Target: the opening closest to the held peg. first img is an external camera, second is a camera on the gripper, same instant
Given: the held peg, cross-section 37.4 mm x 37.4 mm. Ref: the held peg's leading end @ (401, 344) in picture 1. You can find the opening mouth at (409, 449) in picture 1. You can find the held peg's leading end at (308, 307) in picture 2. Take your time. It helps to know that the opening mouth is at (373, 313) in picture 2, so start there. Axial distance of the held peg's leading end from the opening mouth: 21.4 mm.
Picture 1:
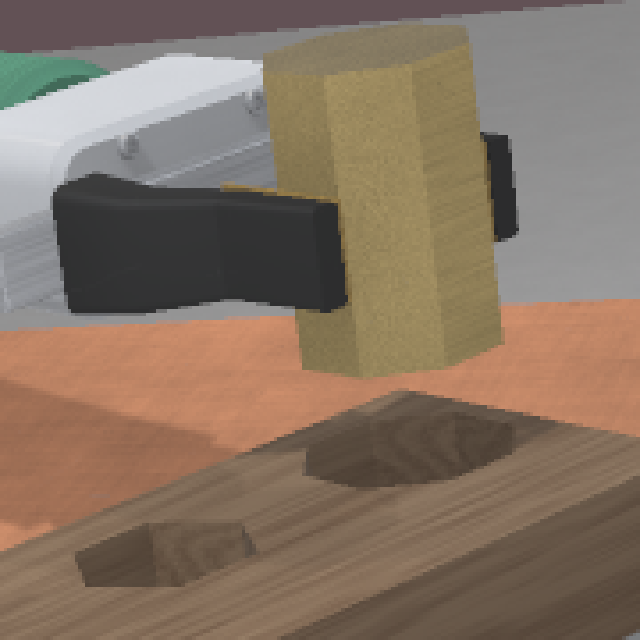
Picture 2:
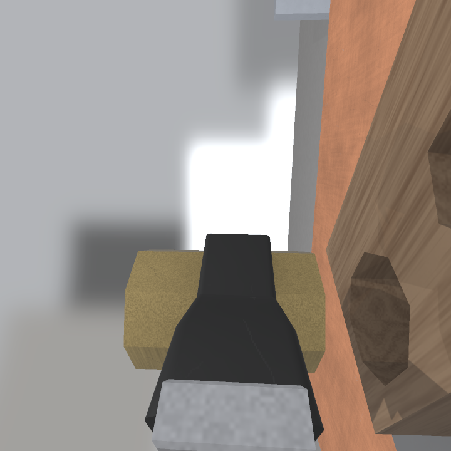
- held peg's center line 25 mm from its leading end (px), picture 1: (385, 215)
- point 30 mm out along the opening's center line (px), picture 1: (390, 298)
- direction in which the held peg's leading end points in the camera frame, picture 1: [0.15, 0.93, 0.33]
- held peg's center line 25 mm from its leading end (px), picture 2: (234, 306)
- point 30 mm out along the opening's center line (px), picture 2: (283, 312)
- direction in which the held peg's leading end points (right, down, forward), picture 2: [1.00, 0.01, -0.03]
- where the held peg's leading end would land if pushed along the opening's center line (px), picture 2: (372, 308)
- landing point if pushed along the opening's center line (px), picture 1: (415, 451)
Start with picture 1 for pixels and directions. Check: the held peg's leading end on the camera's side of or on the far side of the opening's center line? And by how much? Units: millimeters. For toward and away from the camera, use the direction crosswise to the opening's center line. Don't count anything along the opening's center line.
1.5 mm to the camera's side
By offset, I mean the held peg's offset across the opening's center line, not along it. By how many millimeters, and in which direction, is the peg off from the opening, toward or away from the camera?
1.5 mm toward the camera
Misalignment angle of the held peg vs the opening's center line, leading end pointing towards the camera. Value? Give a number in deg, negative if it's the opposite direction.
0
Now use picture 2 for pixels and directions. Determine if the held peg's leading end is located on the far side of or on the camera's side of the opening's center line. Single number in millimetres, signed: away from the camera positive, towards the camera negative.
+0.7
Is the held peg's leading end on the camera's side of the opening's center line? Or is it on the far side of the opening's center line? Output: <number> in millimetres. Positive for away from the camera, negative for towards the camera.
+0.7
